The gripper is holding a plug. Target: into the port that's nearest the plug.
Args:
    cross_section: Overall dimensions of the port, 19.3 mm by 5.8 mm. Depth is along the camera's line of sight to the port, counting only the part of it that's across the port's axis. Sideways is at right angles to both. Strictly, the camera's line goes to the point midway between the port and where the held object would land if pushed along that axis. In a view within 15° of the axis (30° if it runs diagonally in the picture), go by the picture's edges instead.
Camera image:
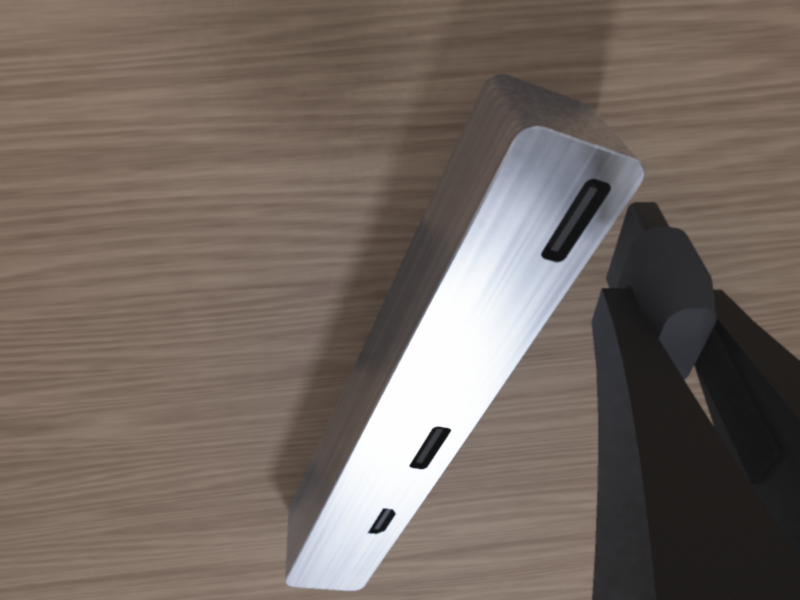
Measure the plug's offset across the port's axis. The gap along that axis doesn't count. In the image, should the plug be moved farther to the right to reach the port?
No
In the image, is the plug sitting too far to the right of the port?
Yes
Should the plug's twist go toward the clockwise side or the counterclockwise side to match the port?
clockwise
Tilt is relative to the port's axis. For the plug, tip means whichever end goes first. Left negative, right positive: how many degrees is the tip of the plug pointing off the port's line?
7°
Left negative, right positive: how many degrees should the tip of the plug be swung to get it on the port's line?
-7°
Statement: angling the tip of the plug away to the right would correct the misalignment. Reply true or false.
false
